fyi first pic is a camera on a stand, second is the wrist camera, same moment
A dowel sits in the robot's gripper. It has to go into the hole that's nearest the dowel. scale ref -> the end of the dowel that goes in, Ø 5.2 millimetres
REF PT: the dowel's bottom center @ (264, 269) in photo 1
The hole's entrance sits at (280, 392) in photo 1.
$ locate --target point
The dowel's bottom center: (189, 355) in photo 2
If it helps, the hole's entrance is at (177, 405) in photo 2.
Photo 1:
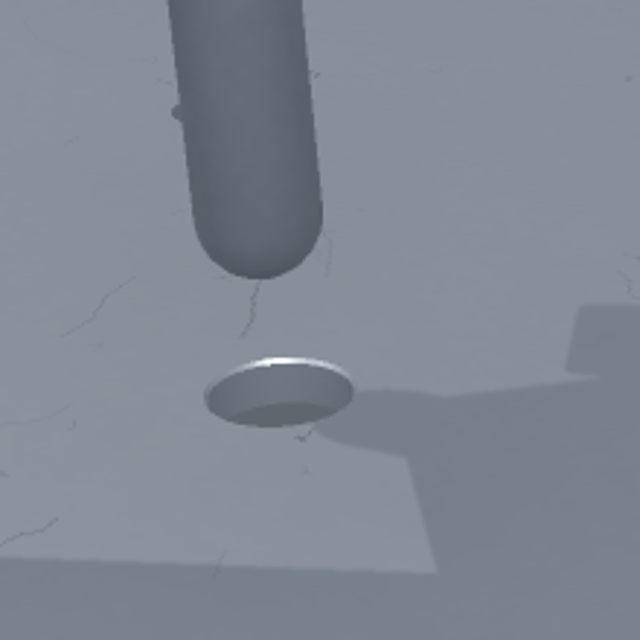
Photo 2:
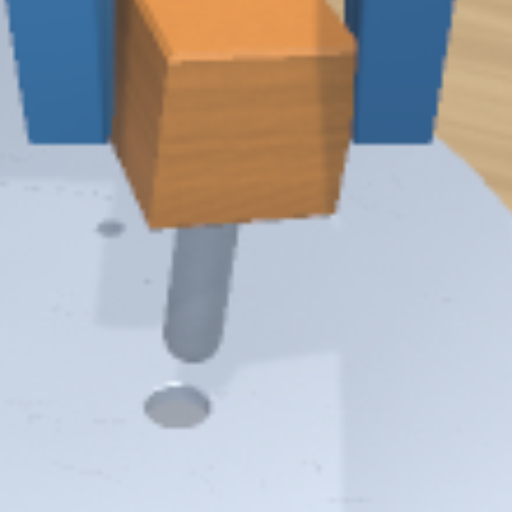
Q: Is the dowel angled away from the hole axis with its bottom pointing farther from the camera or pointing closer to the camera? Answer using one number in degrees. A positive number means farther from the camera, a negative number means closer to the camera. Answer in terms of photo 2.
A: 0

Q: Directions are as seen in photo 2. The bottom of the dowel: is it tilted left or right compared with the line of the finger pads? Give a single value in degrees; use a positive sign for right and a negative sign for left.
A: -7

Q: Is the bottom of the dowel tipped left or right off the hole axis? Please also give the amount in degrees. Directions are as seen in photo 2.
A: Left, 5°

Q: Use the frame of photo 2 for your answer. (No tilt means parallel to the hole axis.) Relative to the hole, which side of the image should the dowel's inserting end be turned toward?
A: Right

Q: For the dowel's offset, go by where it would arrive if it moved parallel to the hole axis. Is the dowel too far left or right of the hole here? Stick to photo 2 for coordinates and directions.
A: right

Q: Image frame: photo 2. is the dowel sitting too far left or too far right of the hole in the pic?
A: too far right

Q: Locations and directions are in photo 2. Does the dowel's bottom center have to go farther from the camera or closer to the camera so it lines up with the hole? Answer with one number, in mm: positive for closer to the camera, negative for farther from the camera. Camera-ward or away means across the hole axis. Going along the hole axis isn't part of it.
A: -0.1

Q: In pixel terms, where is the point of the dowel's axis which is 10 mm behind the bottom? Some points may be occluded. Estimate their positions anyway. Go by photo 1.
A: (239, 47)

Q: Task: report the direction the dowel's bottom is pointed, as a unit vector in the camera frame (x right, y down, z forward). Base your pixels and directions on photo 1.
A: [0.07, 0.78, 0.63]

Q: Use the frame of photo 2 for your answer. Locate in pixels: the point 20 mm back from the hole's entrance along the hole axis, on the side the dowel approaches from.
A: (179, 225)

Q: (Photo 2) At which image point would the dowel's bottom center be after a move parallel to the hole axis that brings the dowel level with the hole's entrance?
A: (189, 406)

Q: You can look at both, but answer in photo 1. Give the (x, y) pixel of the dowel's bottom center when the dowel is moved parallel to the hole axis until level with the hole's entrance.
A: (275, 403)
